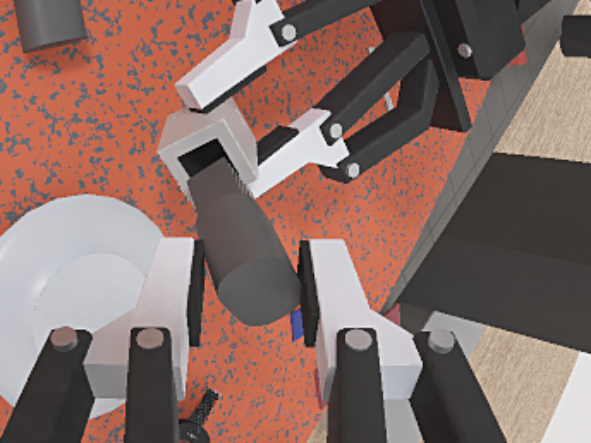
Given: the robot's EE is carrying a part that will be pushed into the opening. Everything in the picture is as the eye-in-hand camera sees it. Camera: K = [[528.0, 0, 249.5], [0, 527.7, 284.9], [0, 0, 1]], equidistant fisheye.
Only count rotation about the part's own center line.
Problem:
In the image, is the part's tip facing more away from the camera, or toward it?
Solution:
away
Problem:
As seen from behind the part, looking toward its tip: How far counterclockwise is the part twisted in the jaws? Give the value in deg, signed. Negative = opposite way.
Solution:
30
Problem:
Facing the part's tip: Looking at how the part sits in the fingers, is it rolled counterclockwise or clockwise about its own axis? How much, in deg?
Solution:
clockwise, 30°
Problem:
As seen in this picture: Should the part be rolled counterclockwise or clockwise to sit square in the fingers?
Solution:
clockwise
